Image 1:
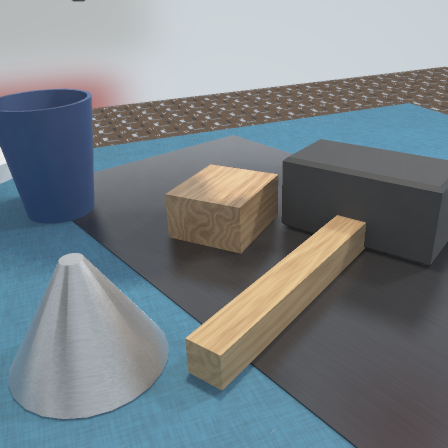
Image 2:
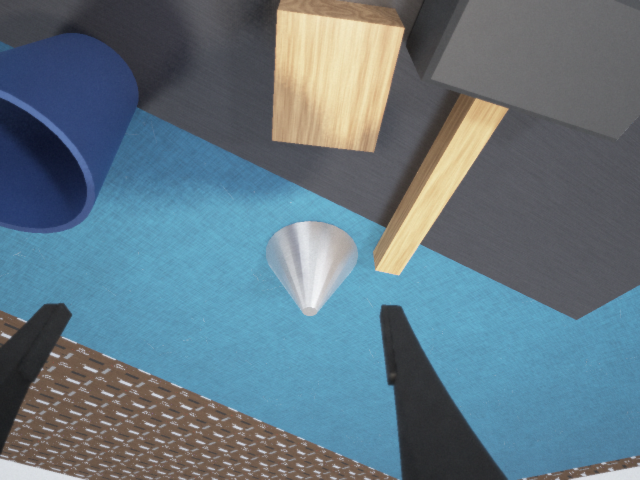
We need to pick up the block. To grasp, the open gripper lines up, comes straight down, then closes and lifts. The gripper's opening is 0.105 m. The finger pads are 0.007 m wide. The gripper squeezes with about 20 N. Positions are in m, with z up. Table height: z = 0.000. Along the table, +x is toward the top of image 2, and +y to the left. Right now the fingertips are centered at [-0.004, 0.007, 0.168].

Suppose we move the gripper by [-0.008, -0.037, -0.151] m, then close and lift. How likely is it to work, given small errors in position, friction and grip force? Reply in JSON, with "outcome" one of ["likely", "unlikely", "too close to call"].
{"outcome": "likely"}

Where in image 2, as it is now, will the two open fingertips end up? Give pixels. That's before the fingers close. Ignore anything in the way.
[247, 122] and [414, 122]

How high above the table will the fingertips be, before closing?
0.018 m

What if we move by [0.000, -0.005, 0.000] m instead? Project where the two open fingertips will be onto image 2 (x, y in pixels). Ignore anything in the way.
[84, 308] and [395, 310]

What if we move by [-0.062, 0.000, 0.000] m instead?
[129, 392] and [365, 394]

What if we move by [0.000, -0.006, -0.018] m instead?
[108, 269] and [392, 270]

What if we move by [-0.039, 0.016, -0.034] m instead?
[105, 298] and [329, 299]
